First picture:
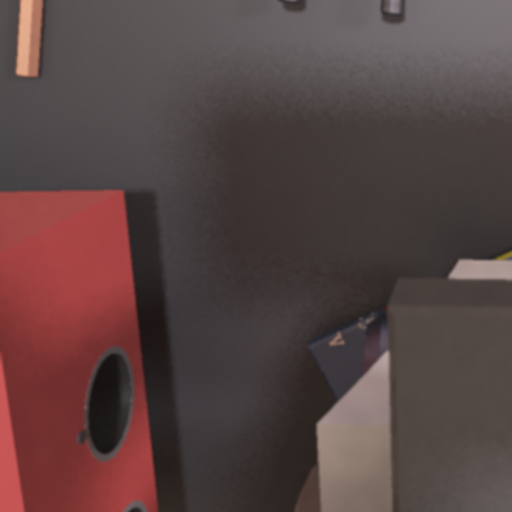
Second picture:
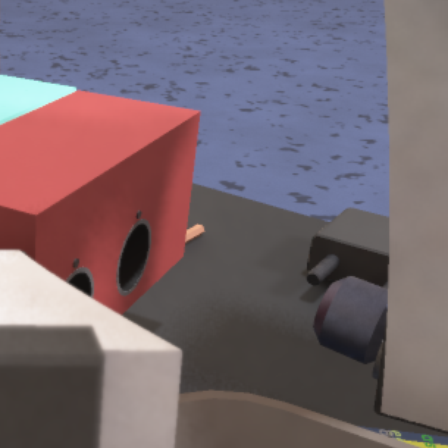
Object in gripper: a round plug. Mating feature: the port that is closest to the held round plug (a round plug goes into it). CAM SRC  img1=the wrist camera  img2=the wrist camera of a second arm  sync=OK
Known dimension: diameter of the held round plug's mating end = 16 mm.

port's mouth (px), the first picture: (111, 402)
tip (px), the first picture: (363, 357)
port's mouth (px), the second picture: (134, 257)
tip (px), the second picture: (325, 306)
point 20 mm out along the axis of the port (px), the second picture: (217, 280)
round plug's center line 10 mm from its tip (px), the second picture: (373, 325)
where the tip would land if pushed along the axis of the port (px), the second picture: (143, 255)
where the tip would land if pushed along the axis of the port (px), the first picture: (112, 366)

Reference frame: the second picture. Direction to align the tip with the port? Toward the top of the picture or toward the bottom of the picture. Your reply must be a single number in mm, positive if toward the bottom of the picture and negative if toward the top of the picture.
1.0

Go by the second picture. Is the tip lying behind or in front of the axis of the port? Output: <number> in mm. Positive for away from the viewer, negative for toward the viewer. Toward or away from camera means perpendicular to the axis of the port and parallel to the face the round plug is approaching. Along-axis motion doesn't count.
5.9

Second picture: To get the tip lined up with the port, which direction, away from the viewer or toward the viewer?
toward

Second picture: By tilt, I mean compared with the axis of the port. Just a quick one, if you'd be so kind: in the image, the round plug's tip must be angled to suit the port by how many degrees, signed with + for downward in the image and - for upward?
+7°

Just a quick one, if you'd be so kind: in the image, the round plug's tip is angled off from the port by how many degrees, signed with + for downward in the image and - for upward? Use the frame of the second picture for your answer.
-7°

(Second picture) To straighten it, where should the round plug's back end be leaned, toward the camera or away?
It should be leaned away from the camera.

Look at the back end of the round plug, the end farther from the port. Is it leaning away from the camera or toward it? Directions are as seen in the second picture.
Toward it
